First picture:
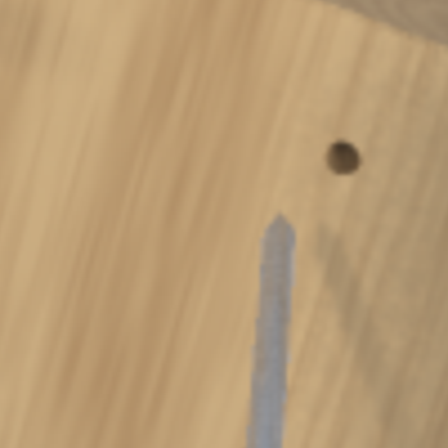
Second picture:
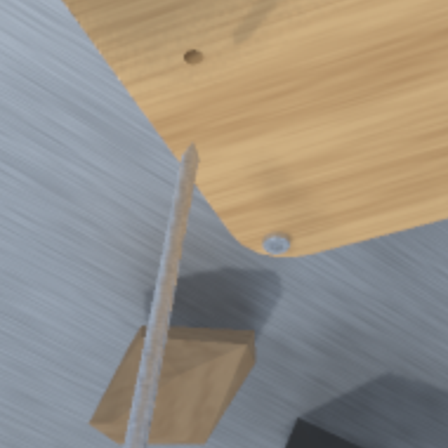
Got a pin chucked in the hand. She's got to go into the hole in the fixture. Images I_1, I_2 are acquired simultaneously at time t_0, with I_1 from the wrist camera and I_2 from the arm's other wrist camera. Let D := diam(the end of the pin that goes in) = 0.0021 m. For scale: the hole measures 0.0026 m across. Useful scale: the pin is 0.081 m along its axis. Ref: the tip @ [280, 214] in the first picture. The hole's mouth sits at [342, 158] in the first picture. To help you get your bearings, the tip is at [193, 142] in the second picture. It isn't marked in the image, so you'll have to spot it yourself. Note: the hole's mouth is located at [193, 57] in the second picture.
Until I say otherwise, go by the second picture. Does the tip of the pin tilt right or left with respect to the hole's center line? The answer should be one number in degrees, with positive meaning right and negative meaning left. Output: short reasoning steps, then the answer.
Tip at [193, 142]
30 mm back along its center line: [160, 313]
If it were straight, that would be at [191, 357]
The difference has a component of 30.5 px left
At about 9.65 px/mm, that's 30.5 / 9.65 = 3.2 mm
Its back end leans asin(3.2 / 30) = 6° that way, so its tip points right
So: 6
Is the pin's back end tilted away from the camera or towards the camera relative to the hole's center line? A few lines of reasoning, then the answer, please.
If it were straight, the pin would be seen about 49° from end-on
It's seen about 36° from end-on
Its back end leans 49 - 36 = 13° towards the camera, so its tip points away from the camera
So: towards
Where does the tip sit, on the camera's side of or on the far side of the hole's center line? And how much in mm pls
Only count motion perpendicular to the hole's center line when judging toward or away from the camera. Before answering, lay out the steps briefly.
The second picture: tip at [193, 142], hole at [193, 57]
The first picture: tip at [280, 214], hole at [342, 158]
Let g be the gap along the axis, d the offset away from the second picture's camera, and s the offset to the right in the second picture
s ≈ 0.1 mm
In the second picture it looks 10.2 mm out along the axis: 0.71 g + 0.7 d = 10.2
In the first picture it looks -1.1 mm across the axis (right is positive): -0.99 d - 0.15 s = -1.1
Solving: g = 13.3 mm, d = 1.1 mm
So: far side, 1.1 mm
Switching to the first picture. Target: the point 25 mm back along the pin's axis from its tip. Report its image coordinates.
[267, 402]
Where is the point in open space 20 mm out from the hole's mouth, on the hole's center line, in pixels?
[266, 263]
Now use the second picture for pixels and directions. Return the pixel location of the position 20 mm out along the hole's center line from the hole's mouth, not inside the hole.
[192, 179]
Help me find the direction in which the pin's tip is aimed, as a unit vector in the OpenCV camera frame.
[0.15, -0.55, 0.82]
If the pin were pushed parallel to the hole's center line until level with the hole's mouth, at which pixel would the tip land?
[194, 63]
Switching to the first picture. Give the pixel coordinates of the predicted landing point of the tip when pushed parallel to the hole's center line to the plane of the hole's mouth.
[330, 147]
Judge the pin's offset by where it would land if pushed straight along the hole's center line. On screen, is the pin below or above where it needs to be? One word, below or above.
above
